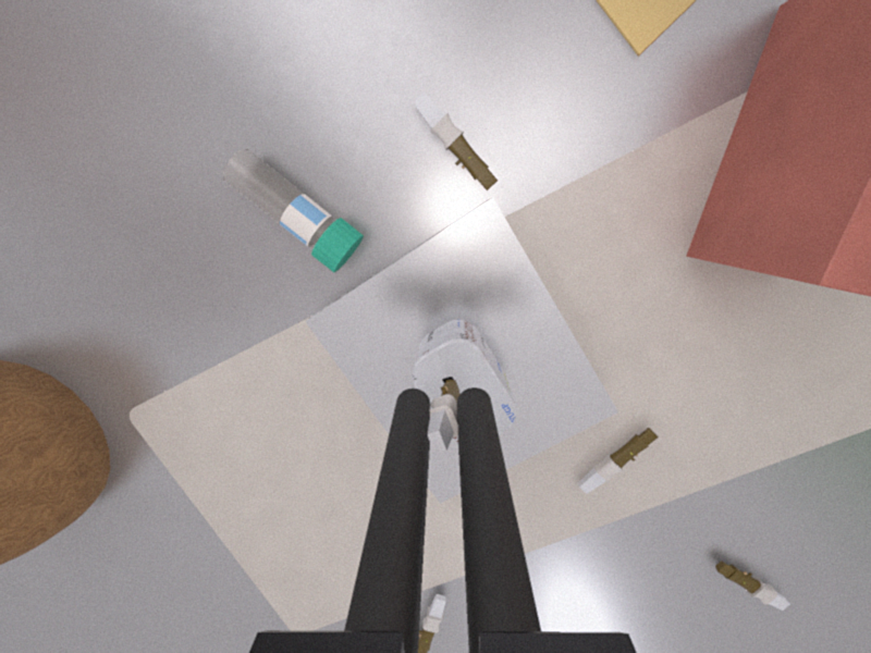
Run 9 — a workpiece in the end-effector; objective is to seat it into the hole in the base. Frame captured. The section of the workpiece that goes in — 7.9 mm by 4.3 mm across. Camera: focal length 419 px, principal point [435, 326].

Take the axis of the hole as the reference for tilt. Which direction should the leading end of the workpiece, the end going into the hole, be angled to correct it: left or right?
left
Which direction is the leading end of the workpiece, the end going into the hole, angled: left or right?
right
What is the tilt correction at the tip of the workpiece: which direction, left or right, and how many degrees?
Left, 5°
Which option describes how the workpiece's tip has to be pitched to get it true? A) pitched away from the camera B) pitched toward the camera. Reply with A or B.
B
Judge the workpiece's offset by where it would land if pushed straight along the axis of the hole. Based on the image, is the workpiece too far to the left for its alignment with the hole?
No
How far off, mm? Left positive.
-1.3 mm
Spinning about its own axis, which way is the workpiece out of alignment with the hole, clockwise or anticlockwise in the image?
It's out clockwise.
